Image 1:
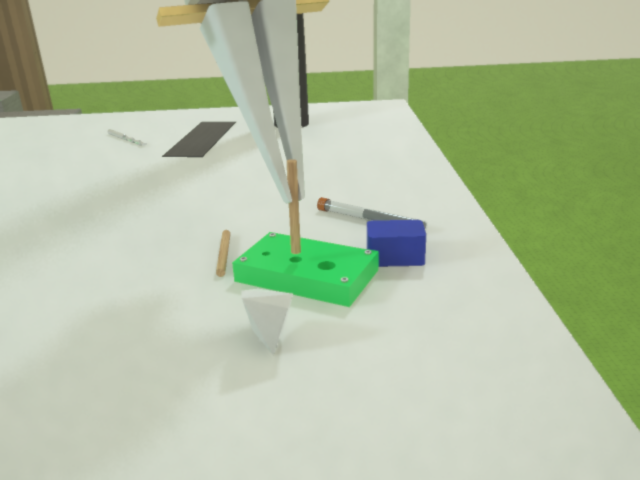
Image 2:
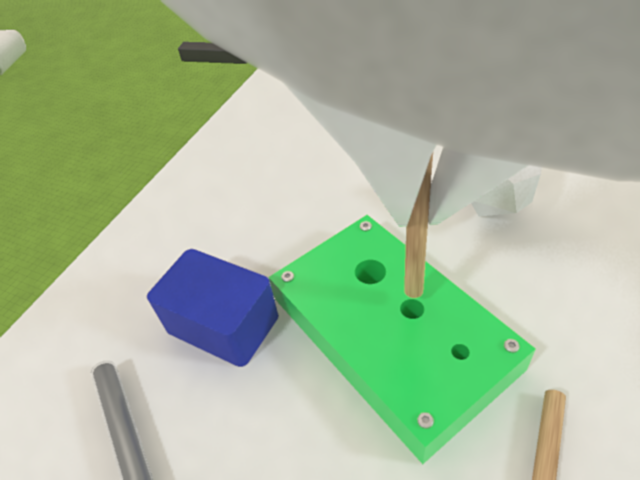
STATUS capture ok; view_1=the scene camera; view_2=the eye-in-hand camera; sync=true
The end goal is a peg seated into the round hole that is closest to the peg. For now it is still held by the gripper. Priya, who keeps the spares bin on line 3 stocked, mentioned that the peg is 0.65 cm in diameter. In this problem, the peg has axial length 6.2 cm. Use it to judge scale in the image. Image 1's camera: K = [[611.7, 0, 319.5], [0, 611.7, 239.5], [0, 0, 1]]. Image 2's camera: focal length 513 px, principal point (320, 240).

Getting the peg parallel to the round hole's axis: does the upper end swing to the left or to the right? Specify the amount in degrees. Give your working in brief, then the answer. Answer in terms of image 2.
Bottom at (413, 290)
30 mm back along its center line: (416, 231)
If it were straight, that would be at (417, 231)
The difference has a component of 0.9 px to the left
At about 3.33 px/mm, that's 0.9 / 3.33 = 0.3 mm
Its upper end leans asin(0.3 / 30) = 1° that way, so its bottom points to the right
Final answer: 1 deg right

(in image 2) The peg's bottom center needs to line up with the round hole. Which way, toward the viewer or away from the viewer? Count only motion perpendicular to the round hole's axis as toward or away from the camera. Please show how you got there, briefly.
Image 2: bottom at (413, 290), round hole at (412, 308)
Image 1: bottom at (296, 251), round hole at (295, 259)
Let g be the gap along the axis, d the offset away from image 2's camera, and s the offset to the right in image 2
s ≈ 0.1 mm
In image 2 it looks 6.4 mm out along the axis: 0.57 g + 0.82 d = 6.4
In image 1 it looks 5.1 mm out along the axis: 0.88 g - 0.46 d - 0.11 s = 5.1
Solving: g = 7.3 mm, d = 2.8 mm
Final answer: Toward

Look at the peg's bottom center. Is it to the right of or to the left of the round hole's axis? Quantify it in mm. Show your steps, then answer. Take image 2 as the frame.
Bottom at (413, 290), round hole at (412, 308)
Gap along the axis ≈ 7.2 mm
Pushed straight in, it lands at (412, 302)
Its miss has a component of 0.3 px to the right
Scale that way ≈ 2.85 px/mm
Offset = 0.3 / 2.85 = 0.1 mm
Final answer: 0.1 mm right
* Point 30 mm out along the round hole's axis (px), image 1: (293, 218)
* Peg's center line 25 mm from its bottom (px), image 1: (294, 216)
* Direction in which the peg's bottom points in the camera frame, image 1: [0.03, 0.90, 0.45]
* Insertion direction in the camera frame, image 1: [0.04, 0.90, 0.44]
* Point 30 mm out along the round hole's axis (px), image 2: (415, 254)
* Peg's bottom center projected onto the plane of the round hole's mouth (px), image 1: (296, 261)

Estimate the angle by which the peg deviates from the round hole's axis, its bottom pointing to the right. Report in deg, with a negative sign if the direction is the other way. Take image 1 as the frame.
-1
